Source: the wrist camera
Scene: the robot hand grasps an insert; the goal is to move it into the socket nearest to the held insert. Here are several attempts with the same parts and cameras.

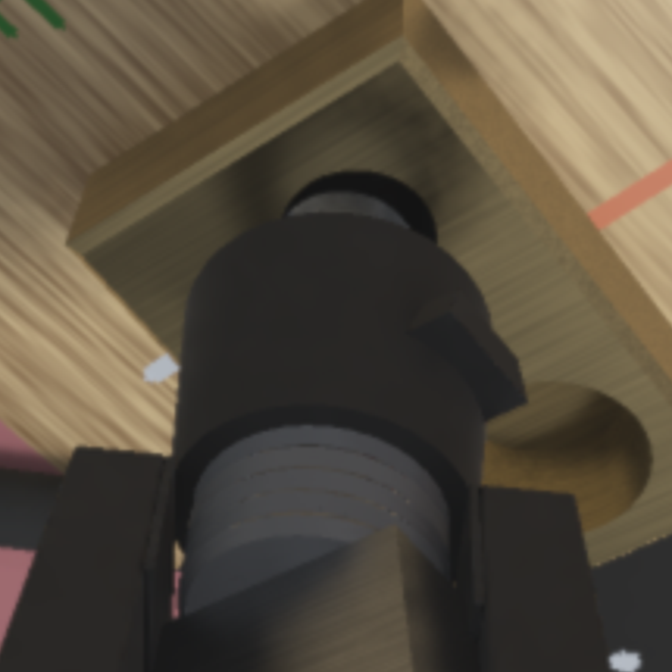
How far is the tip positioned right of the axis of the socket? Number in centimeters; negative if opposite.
-0.2
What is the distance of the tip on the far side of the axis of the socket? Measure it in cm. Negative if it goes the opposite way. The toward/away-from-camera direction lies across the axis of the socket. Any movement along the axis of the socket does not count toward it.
0.1

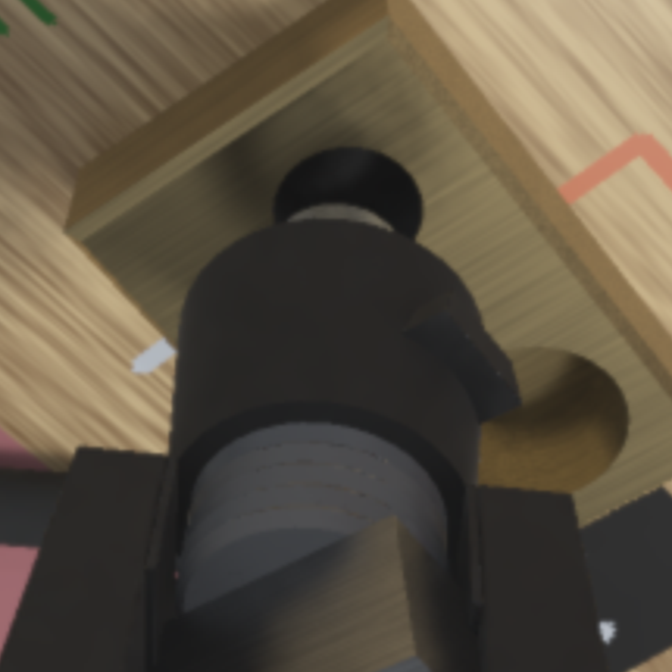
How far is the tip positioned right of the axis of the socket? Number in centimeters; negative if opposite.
-0.2
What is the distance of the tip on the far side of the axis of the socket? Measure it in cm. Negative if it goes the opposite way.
0.1

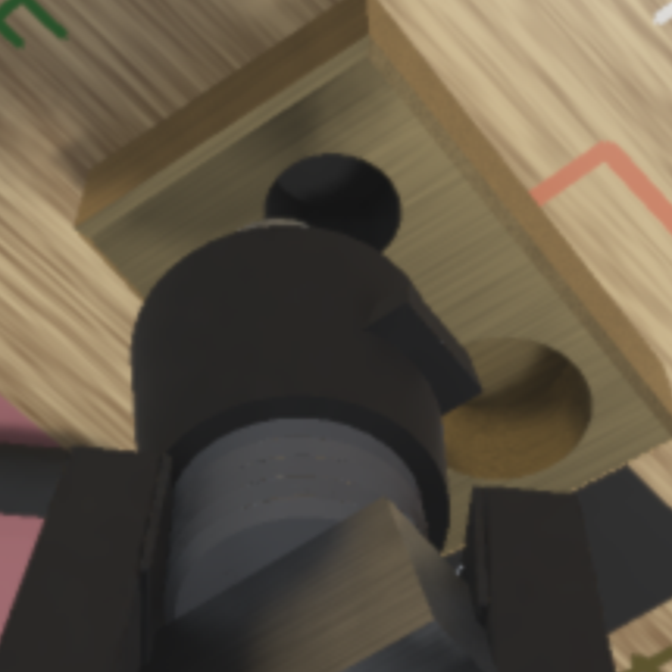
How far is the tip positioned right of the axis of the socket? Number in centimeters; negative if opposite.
-0.7
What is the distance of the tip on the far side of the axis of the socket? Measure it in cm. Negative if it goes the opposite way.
-0.6
